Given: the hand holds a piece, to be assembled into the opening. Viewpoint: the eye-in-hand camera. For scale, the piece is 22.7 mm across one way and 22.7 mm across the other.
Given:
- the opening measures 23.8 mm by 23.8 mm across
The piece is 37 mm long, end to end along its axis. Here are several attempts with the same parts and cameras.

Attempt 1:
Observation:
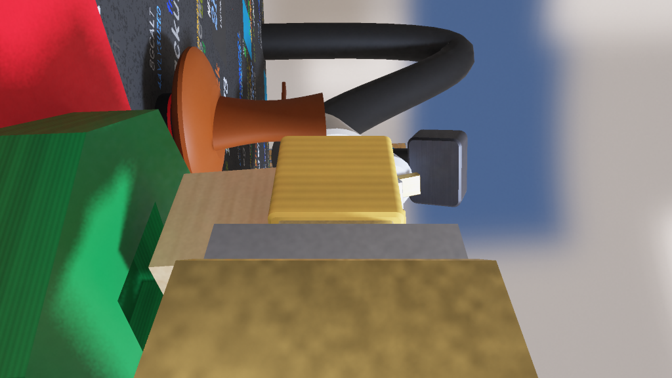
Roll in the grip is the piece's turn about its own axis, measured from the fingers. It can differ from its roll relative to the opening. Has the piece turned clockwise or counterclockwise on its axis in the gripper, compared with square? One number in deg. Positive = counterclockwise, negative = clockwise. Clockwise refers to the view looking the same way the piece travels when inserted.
0
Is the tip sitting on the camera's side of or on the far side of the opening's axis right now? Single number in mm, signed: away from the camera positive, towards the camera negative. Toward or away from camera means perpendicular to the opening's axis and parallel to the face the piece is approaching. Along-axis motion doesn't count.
-3
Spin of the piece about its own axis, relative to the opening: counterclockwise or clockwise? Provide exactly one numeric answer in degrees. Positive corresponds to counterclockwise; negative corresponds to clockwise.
2
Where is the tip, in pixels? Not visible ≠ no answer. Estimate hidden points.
(187, 257)
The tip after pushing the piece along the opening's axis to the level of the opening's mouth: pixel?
(151, 260)

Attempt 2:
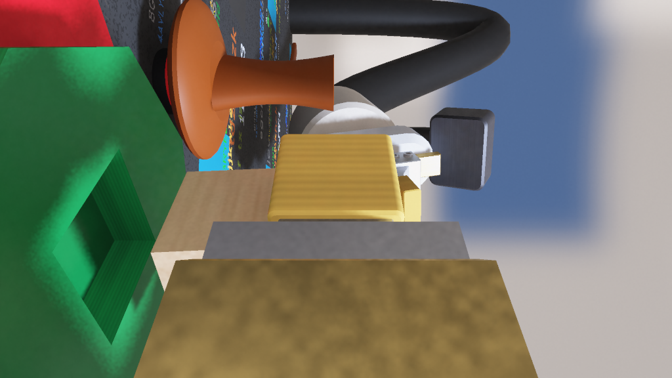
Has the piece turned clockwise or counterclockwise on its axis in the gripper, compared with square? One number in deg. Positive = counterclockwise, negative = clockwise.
-6
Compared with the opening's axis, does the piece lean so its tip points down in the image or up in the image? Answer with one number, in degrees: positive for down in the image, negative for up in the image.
3
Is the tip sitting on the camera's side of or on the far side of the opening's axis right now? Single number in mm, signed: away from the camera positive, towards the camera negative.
7
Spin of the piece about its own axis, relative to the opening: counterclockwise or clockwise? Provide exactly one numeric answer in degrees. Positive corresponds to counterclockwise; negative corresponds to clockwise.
-6
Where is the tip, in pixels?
(185, 255)
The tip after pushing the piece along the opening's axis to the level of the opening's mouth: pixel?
(132, 255)

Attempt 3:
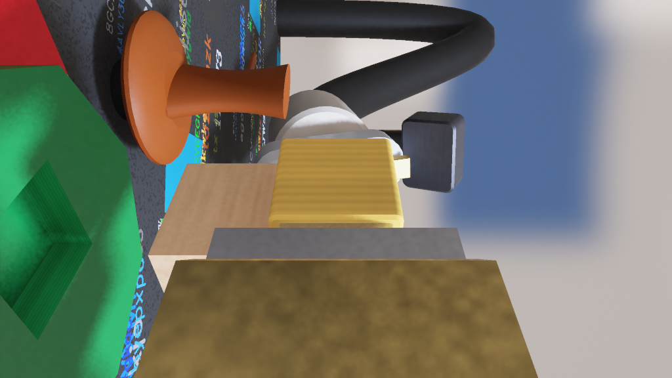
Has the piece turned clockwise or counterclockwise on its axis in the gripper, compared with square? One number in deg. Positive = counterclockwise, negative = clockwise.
0
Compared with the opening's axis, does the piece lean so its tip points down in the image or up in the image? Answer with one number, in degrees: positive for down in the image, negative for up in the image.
0
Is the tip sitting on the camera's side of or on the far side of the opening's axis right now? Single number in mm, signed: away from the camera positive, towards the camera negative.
0
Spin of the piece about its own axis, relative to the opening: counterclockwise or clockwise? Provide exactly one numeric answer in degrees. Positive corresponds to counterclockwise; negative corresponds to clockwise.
0
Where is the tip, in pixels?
(184, 248)
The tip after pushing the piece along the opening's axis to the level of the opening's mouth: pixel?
(42, 248)

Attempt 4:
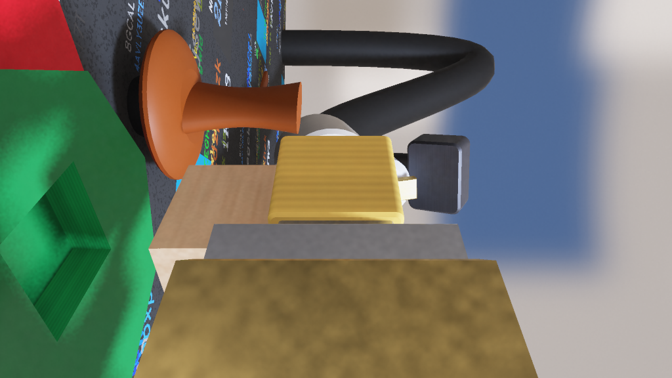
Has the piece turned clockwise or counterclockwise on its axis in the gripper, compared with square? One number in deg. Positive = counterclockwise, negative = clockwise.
-4
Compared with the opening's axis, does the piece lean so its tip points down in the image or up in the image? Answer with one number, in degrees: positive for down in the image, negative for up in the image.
0
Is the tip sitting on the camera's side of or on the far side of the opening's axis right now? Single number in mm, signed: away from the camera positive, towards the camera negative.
0
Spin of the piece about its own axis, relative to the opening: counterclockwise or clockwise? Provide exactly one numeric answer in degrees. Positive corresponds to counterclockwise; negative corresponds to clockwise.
0
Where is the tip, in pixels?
(184, 248)
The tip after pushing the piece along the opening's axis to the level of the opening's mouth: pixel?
(65, 248)

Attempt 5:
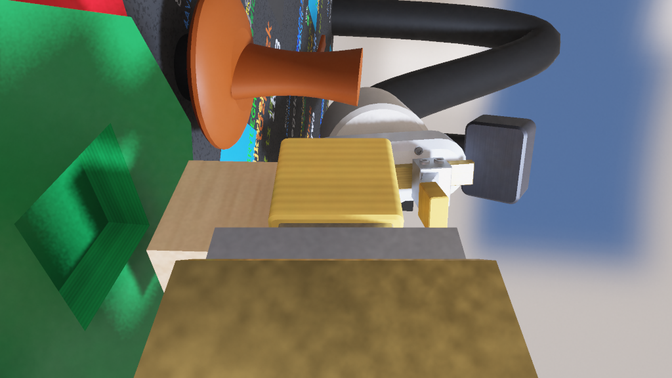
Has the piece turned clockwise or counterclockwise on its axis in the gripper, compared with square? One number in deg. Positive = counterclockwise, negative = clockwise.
0
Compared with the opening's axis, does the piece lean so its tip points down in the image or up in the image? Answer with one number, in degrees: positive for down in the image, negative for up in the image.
3
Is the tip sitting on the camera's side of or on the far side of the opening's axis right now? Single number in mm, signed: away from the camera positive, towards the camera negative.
13
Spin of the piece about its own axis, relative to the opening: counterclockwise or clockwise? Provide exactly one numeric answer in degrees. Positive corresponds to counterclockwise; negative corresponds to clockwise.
1
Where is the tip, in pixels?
(184, 244)
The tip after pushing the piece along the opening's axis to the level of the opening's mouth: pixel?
(138, 240)

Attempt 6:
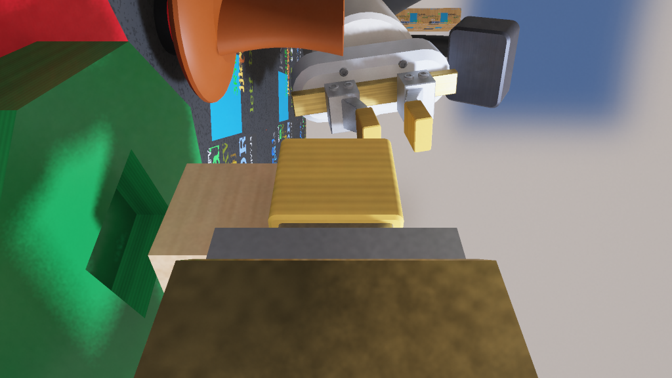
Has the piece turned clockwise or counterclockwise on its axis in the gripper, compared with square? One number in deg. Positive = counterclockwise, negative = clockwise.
0
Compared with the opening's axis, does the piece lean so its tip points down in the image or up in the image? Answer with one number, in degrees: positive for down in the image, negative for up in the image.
1
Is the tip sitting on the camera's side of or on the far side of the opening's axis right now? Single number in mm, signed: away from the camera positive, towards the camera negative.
-1
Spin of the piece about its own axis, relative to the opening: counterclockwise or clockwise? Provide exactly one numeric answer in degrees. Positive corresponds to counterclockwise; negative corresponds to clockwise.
-15
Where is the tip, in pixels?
(184, 248)
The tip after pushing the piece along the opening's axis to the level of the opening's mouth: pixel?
(135, 247)

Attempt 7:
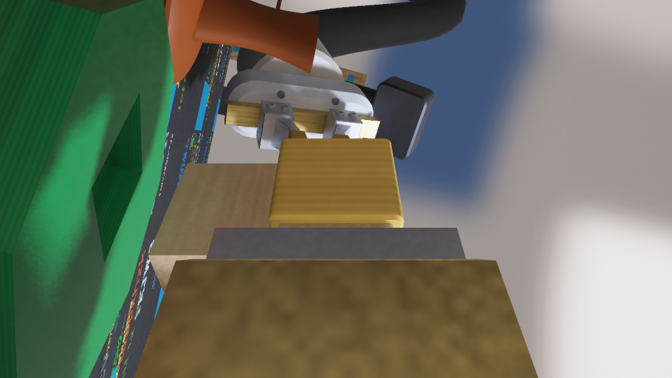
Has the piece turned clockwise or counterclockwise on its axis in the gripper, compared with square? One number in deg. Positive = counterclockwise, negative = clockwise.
0
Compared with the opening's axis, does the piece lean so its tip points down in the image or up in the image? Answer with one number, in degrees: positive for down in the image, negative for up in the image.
11
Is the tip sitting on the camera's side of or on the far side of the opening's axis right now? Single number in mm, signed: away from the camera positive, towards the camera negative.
-3
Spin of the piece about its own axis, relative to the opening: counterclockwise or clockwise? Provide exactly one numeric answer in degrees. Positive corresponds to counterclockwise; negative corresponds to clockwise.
-9
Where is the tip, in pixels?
(184, 248)
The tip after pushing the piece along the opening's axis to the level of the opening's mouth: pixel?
(102, 234)

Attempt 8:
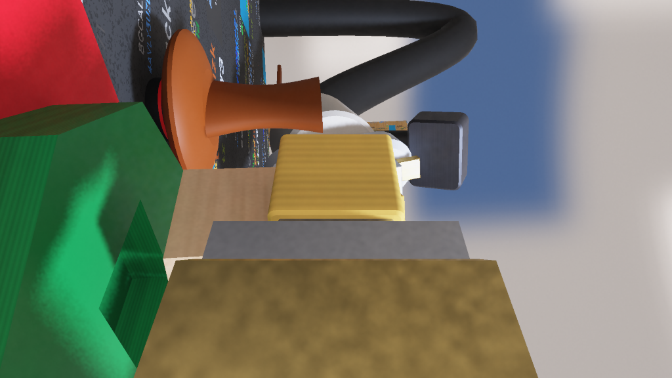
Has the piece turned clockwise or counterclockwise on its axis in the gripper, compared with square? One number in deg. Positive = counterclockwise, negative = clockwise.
-4
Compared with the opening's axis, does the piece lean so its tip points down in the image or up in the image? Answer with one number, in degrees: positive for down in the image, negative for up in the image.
0
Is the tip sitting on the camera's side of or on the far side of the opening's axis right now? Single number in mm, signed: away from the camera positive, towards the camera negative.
-5
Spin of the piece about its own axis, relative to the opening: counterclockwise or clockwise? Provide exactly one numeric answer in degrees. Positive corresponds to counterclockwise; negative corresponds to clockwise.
-5
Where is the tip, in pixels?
(184, 258)
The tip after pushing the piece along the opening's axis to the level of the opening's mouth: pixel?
(131, 261)
